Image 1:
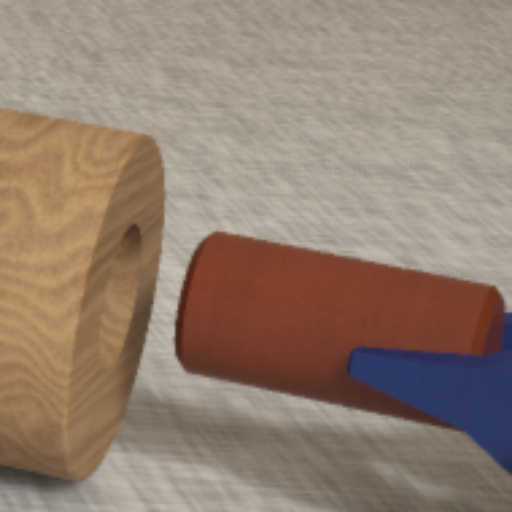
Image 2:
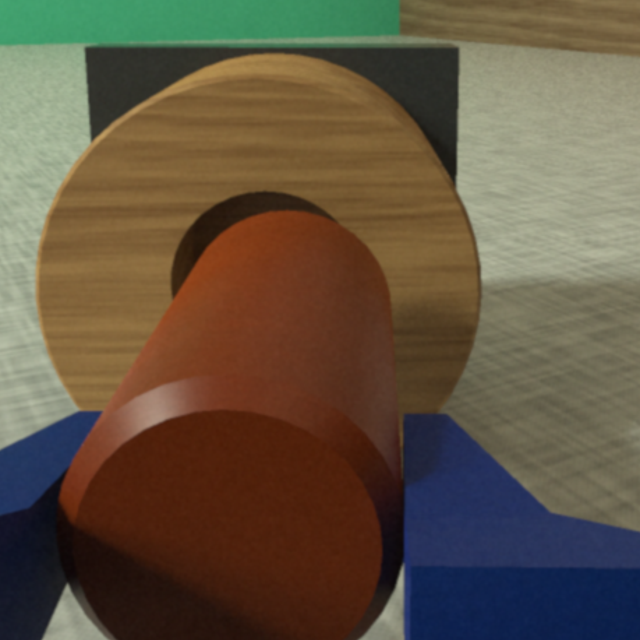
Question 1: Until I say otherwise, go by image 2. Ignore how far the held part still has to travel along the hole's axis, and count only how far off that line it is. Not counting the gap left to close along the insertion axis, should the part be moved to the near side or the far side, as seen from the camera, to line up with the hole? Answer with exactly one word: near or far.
far
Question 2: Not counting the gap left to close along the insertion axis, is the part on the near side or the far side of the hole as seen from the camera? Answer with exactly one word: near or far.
near
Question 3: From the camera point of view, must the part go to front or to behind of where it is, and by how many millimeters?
To behind, 2 mm
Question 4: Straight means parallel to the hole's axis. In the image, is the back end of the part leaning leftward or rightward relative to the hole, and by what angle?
Leftward, 2°
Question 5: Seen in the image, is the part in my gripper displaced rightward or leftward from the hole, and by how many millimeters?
Rightward, 4 mm
